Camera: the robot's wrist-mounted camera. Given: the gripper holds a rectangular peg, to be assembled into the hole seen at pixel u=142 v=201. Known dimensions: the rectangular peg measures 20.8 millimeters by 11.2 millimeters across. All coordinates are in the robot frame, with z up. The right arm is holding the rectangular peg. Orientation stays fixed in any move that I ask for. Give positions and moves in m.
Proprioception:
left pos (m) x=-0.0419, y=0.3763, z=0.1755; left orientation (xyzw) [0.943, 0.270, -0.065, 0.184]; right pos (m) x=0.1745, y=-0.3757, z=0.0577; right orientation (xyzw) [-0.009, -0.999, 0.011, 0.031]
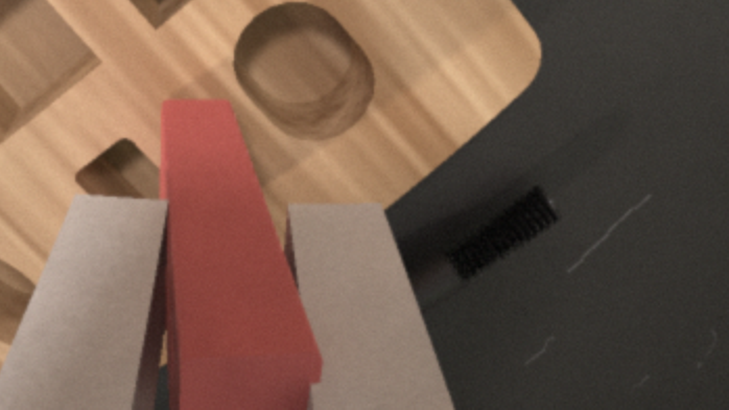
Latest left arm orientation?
[0.943, 0.270, -0.065, 0.184]
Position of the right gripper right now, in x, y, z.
x=0.1745, y=-0.3757, z=0.0577
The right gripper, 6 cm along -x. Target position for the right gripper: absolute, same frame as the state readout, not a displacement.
x=0.1145, y=-0.3757, z=0.0577
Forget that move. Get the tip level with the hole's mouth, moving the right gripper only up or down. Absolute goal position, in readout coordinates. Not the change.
x=0.1745, y=-0.3757, z=0.0569
